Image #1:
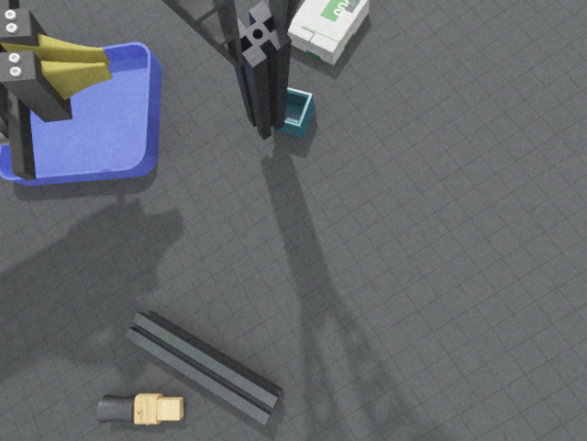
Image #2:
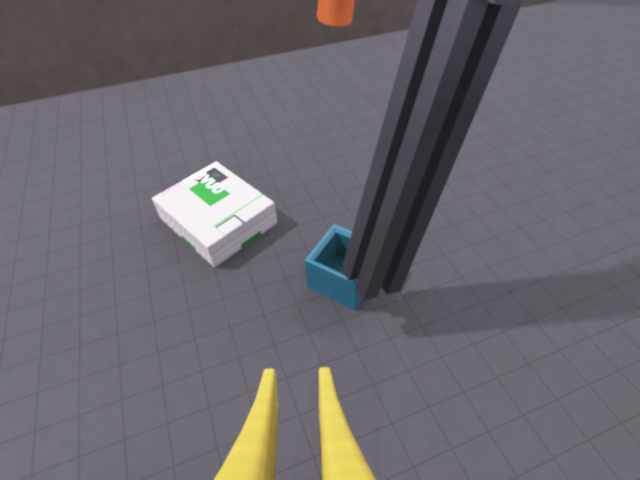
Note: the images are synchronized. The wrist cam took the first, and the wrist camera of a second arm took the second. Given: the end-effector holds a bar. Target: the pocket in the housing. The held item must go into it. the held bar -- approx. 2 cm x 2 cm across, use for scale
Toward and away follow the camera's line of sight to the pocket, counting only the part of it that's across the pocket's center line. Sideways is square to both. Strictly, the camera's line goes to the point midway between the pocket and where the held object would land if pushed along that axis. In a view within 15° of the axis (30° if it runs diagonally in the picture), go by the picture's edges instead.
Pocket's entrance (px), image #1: (289, 105)
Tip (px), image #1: (266, 122)
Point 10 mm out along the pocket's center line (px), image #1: (287, 99)
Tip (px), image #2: (370, 280)
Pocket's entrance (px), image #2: (344, 252)
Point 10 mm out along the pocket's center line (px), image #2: (344, 238)
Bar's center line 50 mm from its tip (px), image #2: (403, 186)
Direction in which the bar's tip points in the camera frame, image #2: [-0.18, 0.78, 0.61]
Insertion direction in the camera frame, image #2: [0.02, 0.66, 0.75]
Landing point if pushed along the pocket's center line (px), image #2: (370, 284)
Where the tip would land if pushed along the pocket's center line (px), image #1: (267, 124)

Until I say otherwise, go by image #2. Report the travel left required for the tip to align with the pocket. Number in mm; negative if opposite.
13.3

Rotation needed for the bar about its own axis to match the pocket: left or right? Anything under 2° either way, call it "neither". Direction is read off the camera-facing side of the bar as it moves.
Right

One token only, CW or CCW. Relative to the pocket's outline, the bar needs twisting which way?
CCW

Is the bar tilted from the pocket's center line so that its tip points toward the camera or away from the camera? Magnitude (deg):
Toward, 12°

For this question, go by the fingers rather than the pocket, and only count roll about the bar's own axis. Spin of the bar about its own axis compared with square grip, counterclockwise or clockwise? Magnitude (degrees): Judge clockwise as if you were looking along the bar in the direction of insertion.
0°

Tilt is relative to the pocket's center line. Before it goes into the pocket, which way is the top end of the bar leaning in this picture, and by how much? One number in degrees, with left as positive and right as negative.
-10°

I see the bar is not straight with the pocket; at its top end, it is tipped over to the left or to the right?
It is tipped to the right.

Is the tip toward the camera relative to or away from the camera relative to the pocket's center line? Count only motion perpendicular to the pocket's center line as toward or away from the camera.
Toward

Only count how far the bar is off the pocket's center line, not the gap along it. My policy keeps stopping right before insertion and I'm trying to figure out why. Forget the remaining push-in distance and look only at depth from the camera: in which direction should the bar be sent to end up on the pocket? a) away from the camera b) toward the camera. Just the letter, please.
a
